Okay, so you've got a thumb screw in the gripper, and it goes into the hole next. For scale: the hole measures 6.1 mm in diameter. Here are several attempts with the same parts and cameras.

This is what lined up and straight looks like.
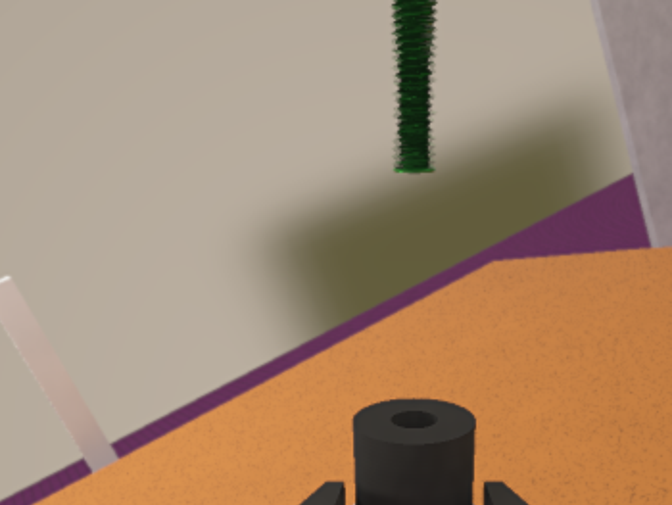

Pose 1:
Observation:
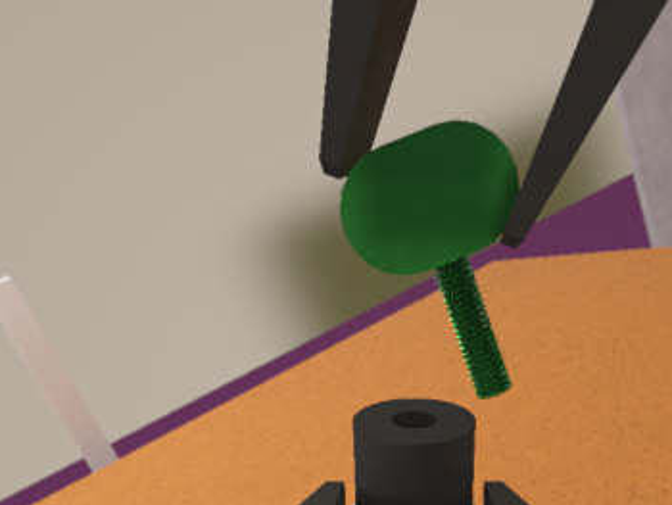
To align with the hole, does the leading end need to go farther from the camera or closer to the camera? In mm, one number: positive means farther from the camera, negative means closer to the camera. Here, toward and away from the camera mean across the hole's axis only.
-0.9
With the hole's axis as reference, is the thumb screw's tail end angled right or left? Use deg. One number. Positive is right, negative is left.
-21
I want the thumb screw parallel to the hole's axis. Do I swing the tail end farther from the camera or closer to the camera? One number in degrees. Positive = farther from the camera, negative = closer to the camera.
-4
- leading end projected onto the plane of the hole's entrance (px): [493, 418]
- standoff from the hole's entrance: 3.7 mm

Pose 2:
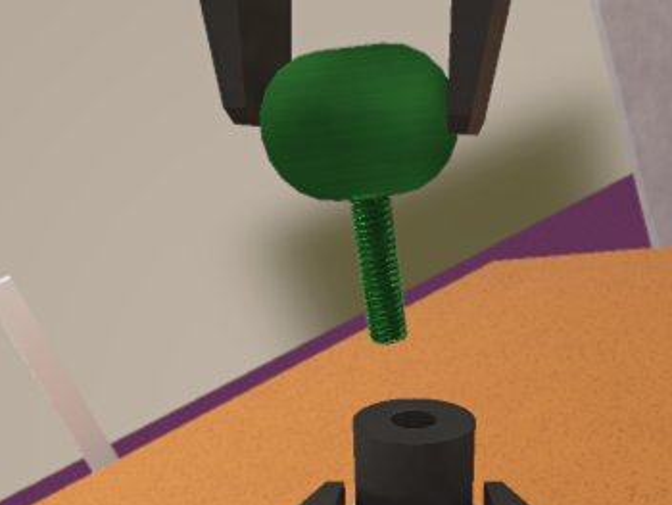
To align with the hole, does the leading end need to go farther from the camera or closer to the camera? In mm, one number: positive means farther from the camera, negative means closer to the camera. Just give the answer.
-1.0
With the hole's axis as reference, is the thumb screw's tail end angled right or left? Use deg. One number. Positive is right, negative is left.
-6
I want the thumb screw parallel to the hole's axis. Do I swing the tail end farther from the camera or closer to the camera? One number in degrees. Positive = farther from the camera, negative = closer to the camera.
7
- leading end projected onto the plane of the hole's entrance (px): [389, 416]
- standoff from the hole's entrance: 10.6 mm
